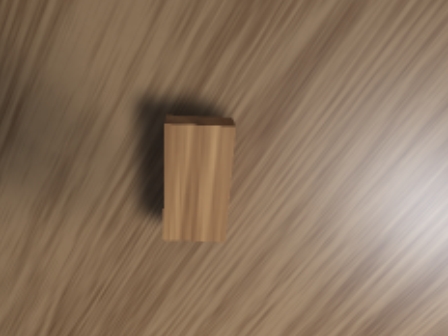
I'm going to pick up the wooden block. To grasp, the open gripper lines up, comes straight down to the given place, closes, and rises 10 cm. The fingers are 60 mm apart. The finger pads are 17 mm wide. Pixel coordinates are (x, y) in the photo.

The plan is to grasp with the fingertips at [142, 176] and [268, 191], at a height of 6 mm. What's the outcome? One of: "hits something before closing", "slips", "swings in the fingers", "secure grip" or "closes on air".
secure grip
